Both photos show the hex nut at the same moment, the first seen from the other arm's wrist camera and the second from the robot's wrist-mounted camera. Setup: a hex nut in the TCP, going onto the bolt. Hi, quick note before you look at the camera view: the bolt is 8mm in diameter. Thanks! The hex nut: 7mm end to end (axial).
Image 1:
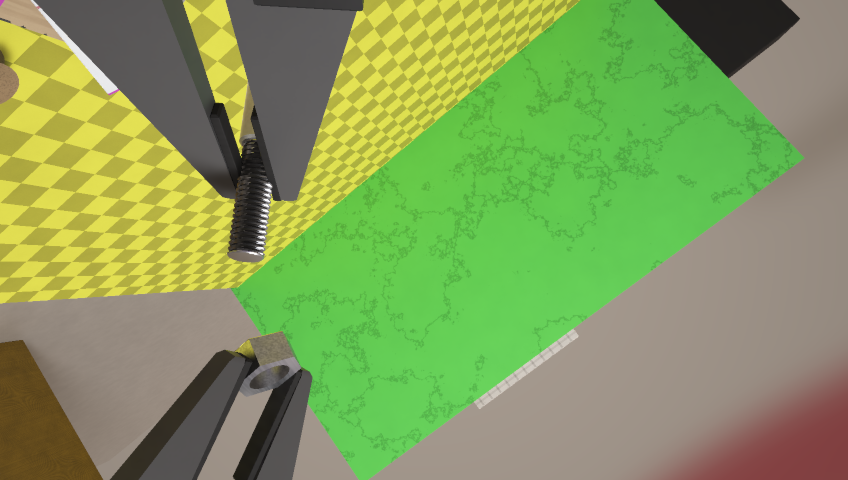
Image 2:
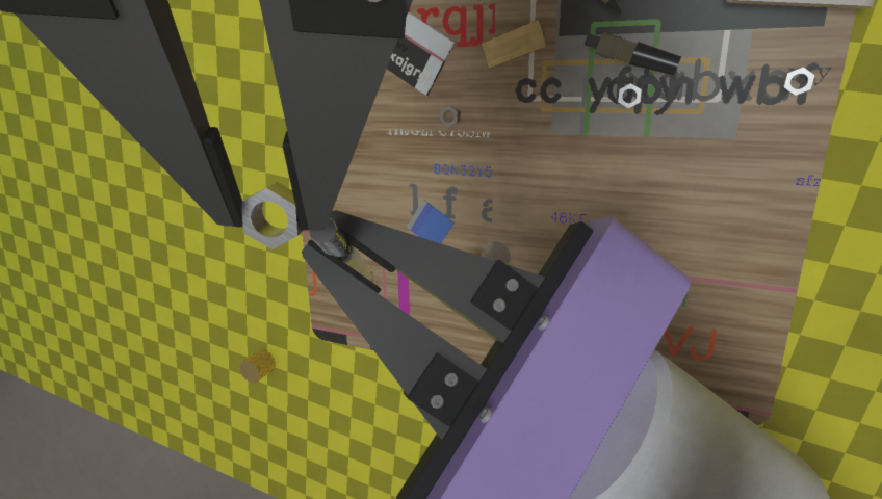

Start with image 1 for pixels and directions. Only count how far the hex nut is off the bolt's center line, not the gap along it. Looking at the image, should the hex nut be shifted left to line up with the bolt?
Yes

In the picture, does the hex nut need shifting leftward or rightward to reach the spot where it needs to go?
It needs shifting leftward.

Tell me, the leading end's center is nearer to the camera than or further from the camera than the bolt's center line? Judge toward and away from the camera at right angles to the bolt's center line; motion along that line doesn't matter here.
further

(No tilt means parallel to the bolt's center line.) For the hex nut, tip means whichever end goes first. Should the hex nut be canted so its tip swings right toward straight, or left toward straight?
Right

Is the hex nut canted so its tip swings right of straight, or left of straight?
Left

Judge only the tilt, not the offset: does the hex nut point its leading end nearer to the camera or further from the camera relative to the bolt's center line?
further

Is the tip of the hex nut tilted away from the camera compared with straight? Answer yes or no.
yes
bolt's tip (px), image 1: (245, 257)
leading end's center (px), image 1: (258, 350)
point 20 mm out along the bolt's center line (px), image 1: (233, 349)
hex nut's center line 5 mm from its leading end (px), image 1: (266, 369)
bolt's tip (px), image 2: (322, 229)
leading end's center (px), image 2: (279, 211)
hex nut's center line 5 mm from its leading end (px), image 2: (272, 217)
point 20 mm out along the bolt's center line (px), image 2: (306, 210)
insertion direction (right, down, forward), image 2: [-0.02, 0.20, 0.98]
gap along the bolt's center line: 19.4 mm
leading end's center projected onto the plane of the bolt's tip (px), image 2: (299, 230)
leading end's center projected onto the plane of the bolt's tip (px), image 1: (268, 265)

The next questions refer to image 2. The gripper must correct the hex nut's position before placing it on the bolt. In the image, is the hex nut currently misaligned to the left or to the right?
To the left

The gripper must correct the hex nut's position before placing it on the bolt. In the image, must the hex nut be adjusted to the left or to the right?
To the right

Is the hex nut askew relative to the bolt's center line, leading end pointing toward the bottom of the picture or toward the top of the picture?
up

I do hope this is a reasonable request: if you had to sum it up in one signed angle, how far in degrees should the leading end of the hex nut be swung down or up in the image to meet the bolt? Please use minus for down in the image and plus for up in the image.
-32°
